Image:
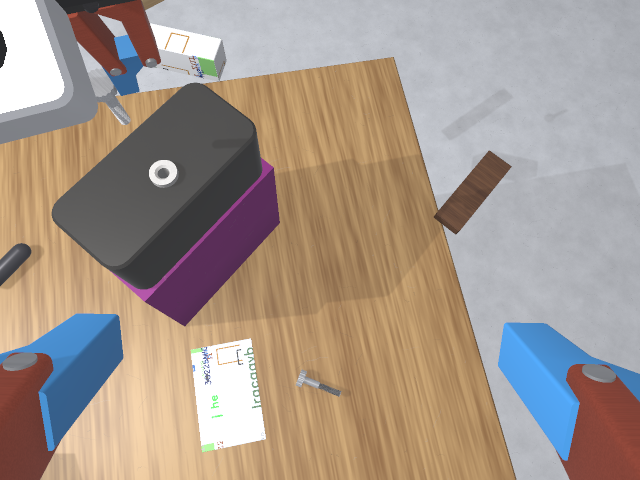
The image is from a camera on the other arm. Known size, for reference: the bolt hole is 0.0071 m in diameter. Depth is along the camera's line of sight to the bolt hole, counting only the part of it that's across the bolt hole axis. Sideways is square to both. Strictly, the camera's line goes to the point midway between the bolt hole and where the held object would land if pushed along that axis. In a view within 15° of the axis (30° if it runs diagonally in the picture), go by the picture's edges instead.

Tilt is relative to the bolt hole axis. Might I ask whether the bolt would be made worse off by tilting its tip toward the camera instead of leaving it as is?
No
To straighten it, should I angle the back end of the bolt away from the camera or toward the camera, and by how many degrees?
Away from the camera, 7 degrees
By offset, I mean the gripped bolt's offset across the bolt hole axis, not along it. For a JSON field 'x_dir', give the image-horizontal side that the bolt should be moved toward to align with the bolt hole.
right
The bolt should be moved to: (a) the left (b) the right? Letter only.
b
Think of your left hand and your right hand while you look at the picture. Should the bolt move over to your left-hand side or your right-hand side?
It should move over to the right-hand side.
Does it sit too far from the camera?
Yes.
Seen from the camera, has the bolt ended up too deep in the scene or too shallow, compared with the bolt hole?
Too deep
